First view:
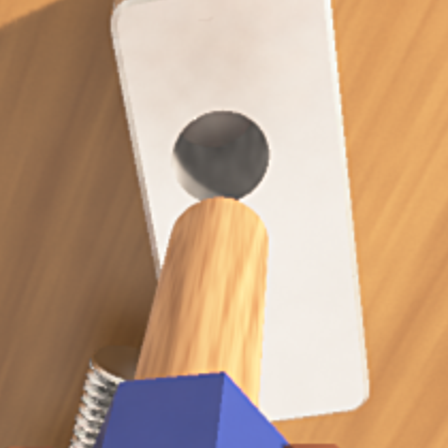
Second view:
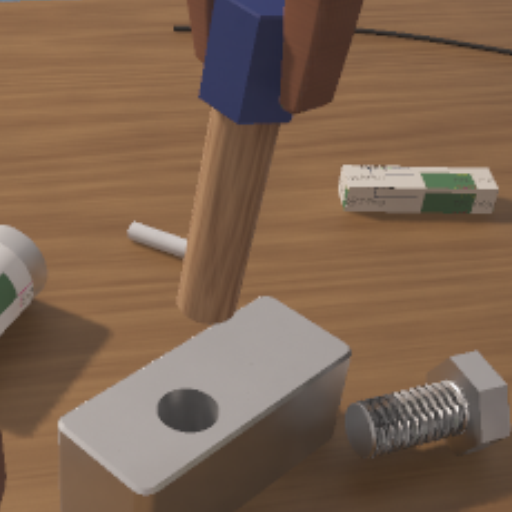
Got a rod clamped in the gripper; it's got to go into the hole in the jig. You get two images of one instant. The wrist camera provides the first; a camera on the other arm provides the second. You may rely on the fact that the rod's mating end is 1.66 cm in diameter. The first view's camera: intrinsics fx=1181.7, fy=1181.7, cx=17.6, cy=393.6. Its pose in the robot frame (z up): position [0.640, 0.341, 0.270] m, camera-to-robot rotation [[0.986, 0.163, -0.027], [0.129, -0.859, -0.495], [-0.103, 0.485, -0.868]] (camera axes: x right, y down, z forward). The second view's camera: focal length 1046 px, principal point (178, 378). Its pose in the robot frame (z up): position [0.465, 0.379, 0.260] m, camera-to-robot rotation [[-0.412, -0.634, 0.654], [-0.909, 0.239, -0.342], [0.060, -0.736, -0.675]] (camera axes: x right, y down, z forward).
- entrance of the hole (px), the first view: (220, 158)
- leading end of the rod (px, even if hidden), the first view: (219, 241)
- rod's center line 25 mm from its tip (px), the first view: (209, 305)
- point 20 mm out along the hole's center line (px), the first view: (225, 192)
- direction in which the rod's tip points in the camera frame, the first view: [0.20, -0.50, 0.84]
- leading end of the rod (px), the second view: (206, 306)
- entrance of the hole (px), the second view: (188, 410)
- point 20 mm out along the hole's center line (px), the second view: (192, 360)
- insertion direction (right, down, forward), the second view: [-0.06, 0.74, 0.67]
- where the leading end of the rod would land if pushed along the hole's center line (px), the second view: (195, 412)
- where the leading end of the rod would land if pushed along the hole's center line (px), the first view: (210, 164)

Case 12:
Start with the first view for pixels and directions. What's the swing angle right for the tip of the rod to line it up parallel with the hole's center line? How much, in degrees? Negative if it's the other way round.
-6

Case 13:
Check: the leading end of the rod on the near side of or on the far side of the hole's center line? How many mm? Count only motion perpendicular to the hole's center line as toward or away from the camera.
0.9 mm to the far side

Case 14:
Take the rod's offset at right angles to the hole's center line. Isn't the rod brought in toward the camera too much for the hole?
No
